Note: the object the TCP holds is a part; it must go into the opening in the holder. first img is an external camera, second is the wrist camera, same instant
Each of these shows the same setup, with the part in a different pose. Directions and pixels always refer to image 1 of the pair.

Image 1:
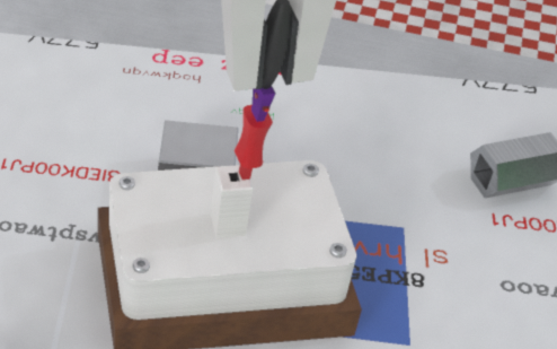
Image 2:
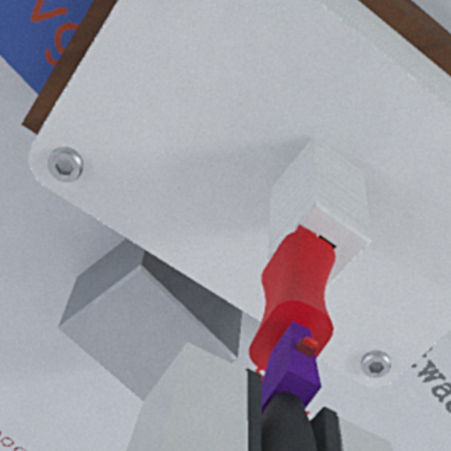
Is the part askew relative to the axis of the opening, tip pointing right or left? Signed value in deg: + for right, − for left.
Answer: -3
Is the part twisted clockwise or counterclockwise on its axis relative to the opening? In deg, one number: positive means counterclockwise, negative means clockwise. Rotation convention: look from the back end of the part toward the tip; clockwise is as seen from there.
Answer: +8
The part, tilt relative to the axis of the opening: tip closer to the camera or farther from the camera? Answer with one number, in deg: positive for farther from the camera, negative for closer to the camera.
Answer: -1

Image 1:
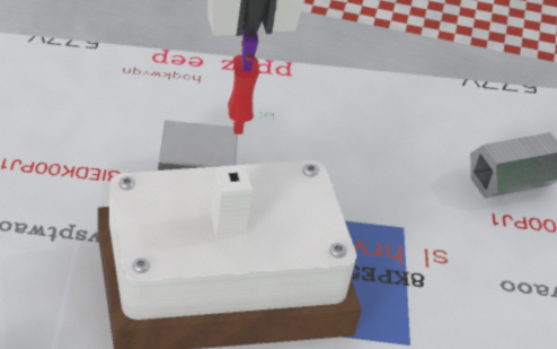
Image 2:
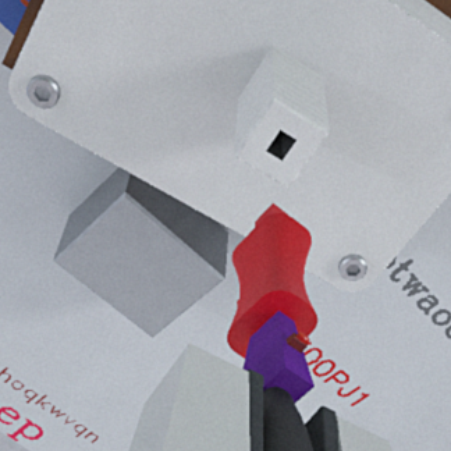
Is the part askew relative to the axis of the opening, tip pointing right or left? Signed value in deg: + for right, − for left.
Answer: 0
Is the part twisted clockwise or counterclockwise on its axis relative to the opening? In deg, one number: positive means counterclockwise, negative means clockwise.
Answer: -8
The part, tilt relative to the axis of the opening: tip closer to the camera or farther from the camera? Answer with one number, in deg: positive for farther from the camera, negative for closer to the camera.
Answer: 0

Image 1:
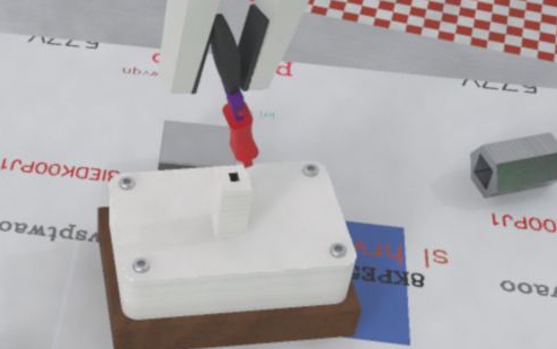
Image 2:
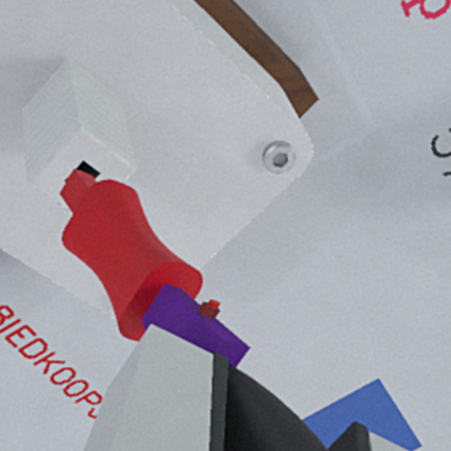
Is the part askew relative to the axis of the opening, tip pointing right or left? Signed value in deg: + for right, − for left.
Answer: +11
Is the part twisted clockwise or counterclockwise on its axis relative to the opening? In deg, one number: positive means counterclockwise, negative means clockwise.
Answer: +9
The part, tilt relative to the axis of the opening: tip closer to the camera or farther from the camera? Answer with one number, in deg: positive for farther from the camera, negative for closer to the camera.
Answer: +13

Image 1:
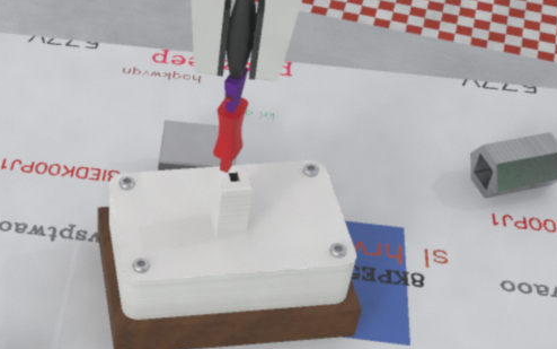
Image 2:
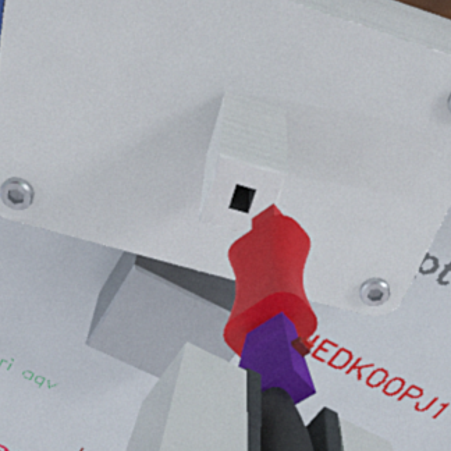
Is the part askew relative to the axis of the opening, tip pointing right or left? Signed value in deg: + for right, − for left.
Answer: 0
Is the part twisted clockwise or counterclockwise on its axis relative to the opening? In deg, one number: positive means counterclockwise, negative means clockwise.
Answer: -34
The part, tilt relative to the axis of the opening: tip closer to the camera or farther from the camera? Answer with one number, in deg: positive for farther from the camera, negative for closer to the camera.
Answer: 0
